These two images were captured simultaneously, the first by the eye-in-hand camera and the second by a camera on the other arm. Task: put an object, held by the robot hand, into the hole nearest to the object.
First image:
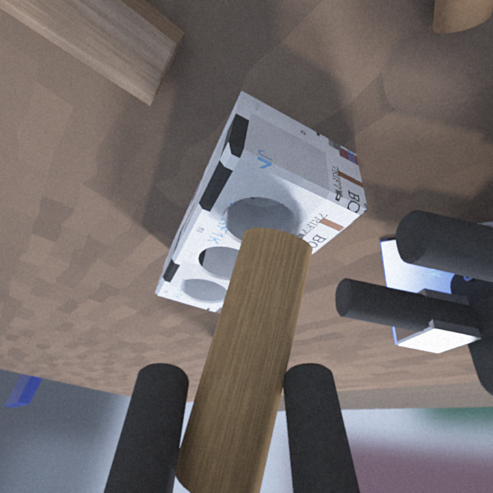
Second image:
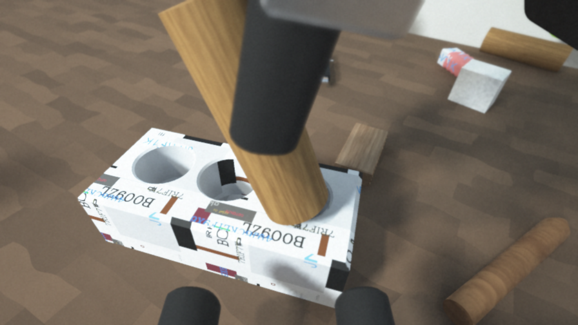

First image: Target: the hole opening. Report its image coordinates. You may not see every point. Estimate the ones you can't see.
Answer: (258, 225)
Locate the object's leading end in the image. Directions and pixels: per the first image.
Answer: (277, 242)
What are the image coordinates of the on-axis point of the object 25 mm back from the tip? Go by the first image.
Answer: (257, 318)
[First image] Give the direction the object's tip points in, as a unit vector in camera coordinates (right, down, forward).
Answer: [0.27, -0.92, 0.28]
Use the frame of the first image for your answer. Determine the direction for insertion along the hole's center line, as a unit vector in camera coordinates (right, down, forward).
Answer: [0.11, -0.79, 0.60]
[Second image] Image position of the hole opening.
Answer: (299, 193)
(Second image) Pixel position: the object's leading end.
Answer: (296, 199)
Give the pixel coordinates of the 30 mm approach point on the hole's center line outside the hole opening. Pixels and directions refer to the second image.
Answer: (305, 128)
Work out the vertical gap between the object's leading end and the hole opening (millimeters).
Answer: 4.4
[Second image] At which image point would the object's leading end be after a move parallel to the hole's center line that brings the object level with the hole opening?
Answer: (295, 207)
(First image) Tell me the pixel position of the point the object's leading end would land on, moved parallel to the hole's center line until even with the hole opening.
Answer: (278, 232)
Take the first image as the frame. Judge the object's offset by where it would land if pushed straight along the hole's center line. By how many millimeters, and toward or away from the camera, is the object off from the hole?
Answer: 3.0 mm away from the camera.
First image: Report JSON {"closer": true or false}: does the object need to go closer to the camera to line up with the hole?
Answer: {"closer": true}
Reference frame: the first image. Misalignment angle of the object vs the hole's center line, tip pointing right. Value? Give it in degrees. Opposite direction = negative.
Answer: +10.0
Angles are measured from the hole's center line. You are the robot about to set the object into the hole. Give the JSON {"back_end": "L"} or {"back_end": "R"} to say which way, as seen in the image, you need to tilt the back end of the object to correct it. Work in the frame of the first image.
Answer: {"back_end": "R"}
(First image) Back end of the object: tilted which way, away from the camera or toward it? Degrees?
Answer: Away from the camera, 19.3°
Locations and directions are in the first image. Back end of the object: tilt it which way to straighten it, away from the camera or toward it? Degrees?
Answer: Toward the camera, 19.3°
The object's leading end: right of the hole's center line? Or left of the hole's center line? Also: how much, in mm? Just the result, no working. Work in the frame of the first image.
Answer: 6.6 mm right
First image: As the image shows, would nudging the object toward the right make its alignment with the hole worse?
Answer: Yes
